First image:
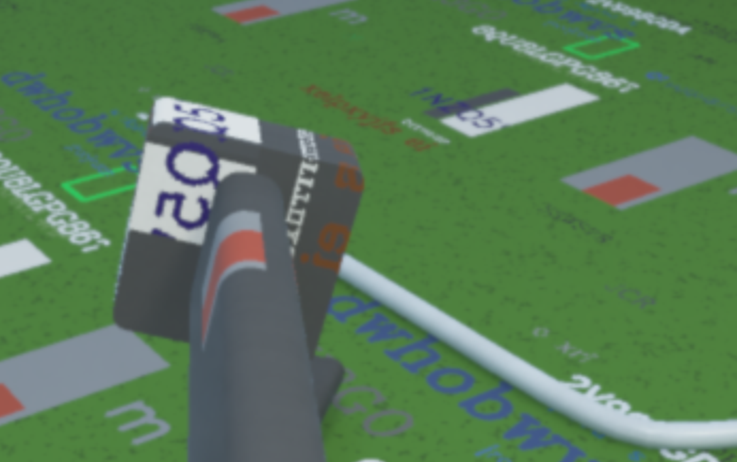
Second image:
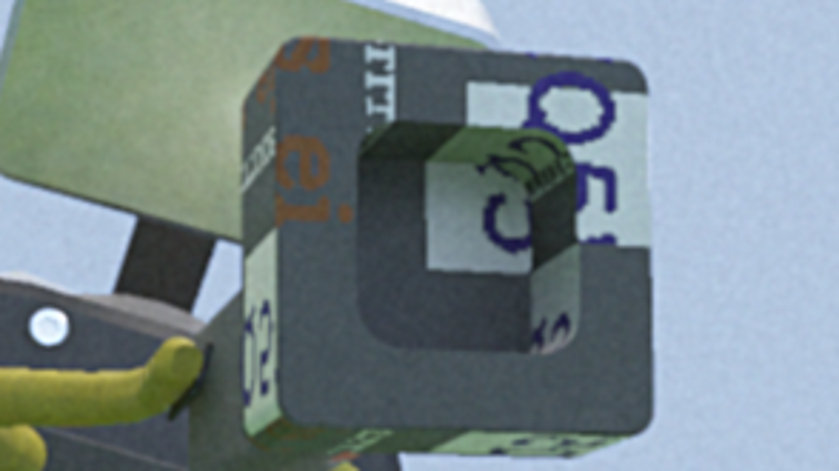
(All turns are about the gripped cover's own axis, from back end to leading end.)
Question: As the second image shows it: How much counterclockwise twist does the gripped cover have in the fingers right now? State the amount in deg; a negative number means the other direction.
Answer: 16
